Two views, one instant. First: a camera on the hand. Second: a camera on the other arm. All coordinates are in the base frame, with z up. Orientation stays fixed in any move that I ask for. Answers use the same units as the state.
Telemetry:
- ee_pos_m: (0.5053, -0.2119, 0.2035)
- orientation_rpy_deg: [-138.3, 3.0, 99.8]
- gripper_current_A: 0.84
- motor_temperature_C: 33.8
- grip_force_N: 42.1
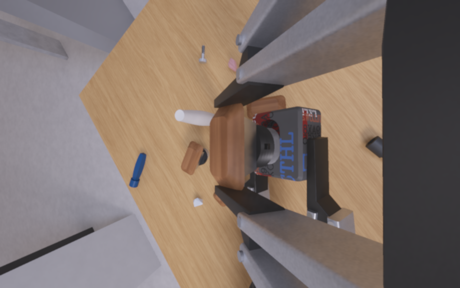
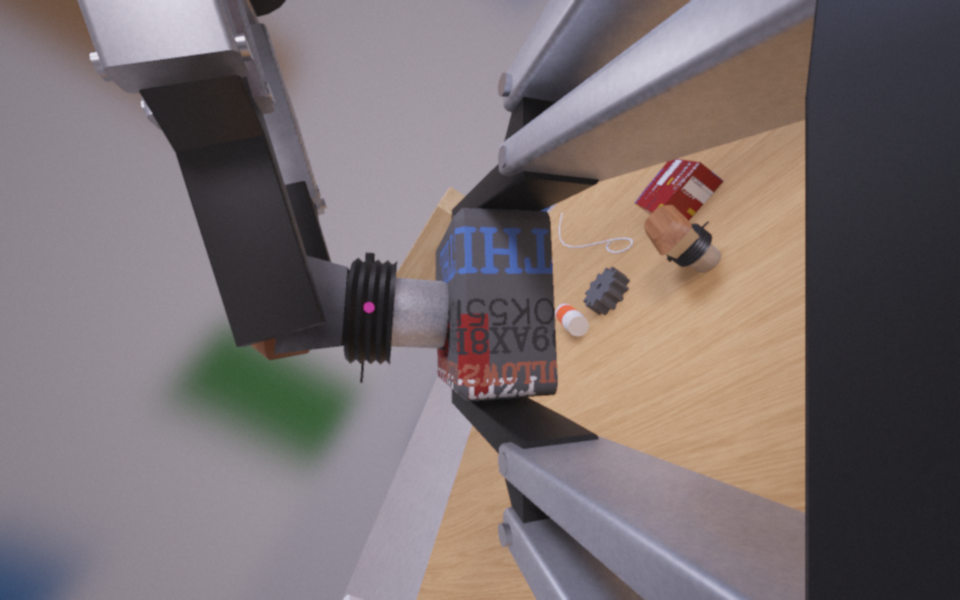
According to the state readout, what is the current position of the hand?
(0.5053, -0.2119, 0.2035)
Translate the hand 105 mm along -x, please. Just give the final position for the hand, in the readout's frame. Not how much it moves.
(0.4003, -0.2119, 0.2035)
